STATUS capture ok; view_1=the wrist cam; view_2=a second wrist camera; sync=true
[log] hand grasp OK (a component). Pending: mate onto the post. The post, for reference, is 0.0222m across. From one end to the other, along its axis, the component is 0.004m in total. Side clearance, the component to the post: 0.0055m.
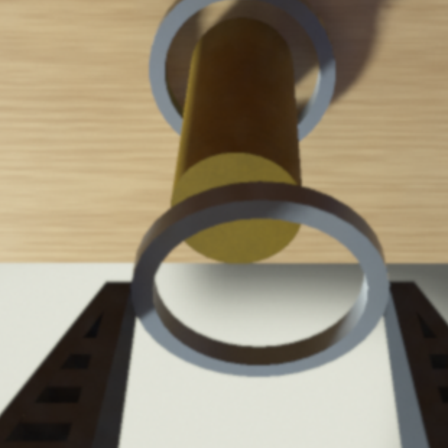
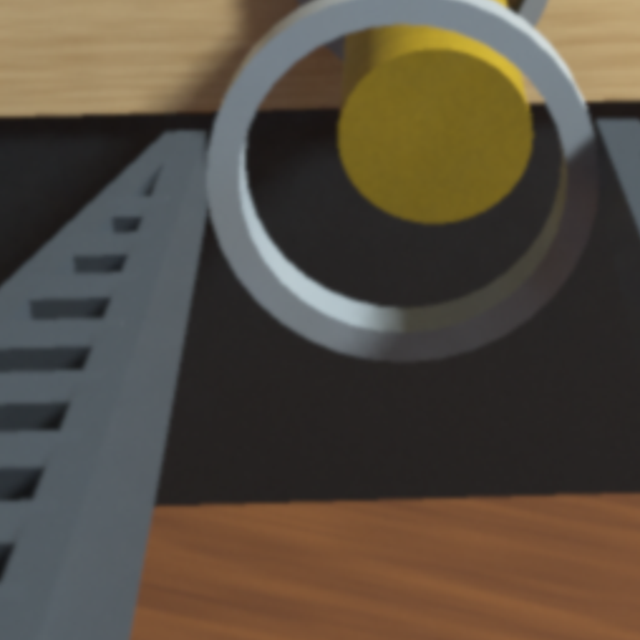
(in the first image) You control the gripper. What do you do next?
Tilt the component's tail end 6 deg towards the camera, pivoting on its leading end. Move the component 4 mm left and 4 mm towards the camera. Then push it straight on.
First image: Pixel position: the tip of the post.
(237, 211)
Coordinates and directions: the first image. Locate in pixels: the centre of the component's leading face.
(259, 279)
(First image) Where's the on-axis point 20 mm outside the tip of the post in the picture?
(234, 290)
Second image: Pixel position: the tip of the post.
(435, 137)
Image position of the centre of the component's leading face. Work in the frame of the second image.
(403, 161)
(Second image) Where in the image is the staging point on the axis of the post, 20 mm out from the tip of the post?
(443, 242)
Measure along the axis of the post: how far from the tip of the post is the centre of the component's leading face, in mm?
12 mm
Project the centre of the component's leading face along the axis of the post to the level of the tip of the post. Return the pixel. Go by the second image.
(401, 103)
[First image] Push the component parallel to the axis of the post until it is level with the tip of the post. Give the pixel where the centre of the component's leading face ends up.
(259, 233)
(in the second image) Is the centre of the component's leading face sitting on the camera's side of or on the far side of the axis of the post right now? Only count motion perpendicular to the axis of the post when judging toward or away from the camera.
camera's side
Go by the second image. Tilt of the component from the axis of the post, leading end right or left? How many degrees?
0 deg
